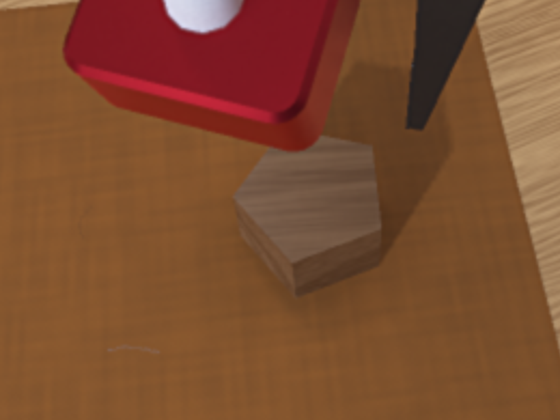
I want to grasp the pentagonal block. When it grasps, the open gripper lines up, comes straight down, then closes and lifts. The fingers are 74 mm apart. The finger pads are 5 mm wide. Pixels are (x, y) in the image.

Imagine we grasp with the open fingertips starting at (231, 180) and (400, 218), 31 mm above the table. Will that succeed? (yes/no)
yes
